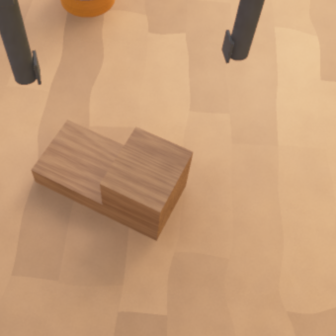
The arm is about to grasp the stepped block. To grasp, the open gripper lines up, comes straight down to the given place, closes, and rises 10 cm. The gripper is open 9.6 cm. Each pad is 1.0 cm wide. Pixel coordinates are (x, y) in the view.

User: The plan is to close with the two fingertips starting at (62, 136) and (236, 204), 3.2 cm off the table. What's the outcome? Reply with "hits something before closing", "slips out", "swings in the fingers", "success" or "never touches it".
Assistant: success
